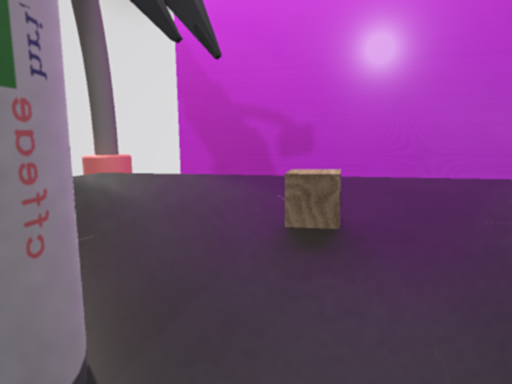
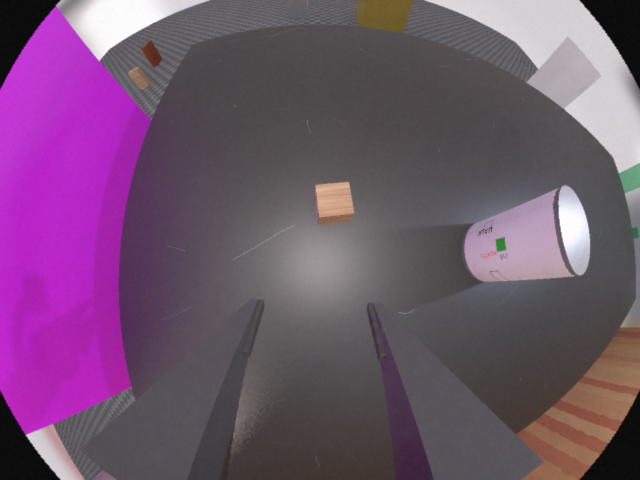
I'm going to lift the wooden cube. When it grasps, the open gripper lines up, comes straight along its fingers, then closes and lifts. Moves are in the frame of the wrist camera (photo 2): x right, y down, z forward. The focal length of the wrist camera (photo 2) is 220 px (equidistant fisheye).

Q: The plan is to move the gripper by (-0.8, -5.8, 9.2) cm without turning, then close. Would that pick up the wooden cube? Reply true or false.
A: false

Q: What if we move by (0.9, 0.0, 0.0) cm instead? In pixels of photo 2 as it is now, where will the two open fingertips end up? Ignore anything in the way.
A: (283, 303) and (385, 304)

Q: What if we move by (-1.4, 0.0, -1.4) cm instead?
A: (221, 309) and (335, 317)
